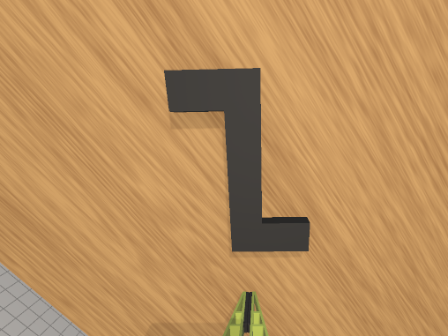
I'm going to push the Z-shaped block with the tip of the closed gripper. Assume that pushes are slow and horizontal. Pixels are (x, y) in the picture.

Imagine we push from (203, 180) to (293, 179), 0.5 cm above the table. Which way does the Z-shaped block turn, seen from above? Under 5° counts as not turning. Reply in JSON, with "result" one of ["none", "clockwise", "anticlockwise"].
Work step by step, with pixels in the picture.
In the picture, it goes mostly right.
The center of mass is at (245, 169).
The push's line passes below the center of mass.
Pushing right, below the center of mass, turns it counterclockwise.
Answer: {"result": "anticlockwise"}
